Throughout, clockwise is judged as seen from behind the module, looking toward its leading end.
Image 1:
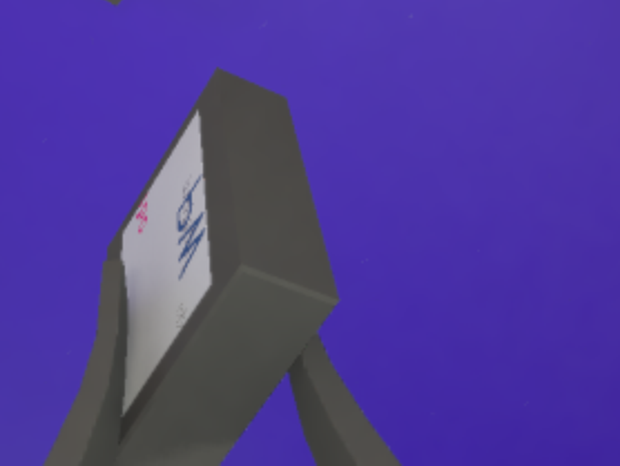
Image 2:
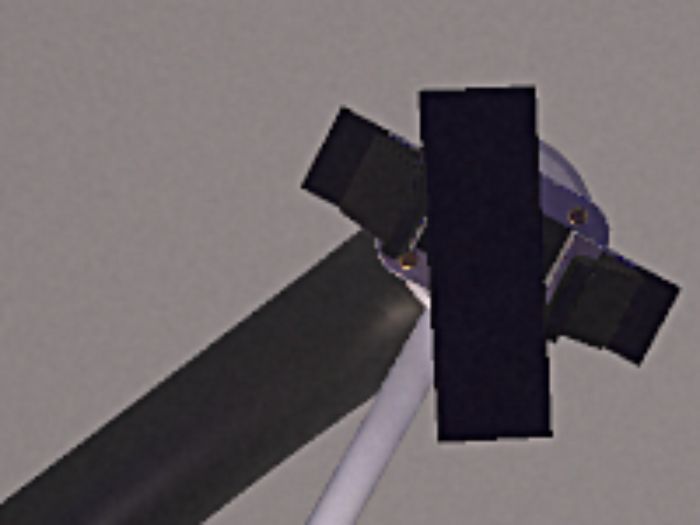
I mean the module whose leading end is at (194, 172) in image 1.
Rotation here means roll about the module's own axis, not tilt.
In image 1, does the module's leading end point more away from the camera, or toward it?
Away
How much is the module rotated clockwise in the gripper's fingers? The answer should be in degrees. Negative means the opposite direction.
31
